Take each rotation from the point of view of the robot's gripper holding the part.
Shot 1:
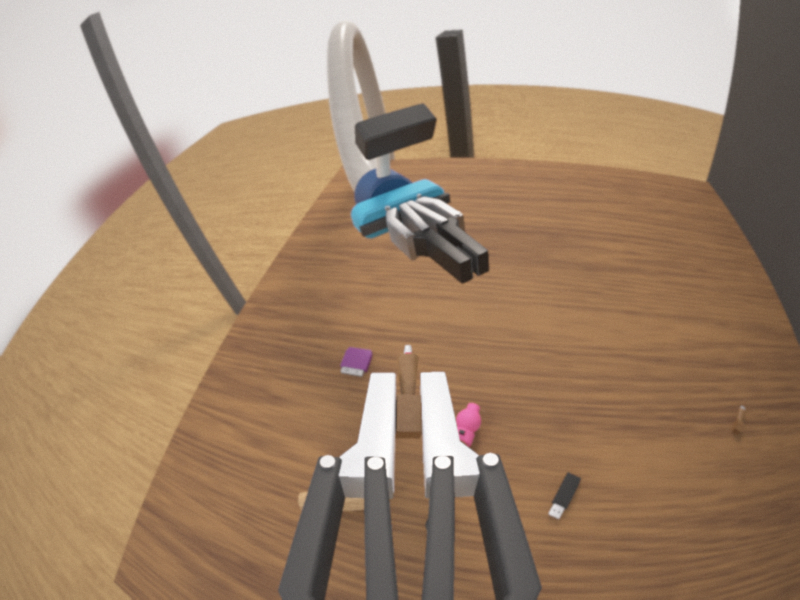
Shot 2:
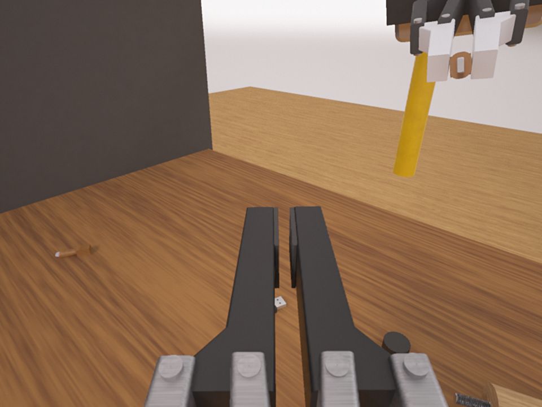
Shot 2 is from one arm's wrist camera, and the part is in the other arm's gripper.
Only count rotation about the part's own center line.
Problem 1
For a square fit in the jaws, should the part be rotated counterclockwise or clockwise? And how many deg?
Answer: Counterclockwise, 6 degrees
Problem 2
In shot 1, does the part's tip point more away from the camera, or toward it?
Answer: Away
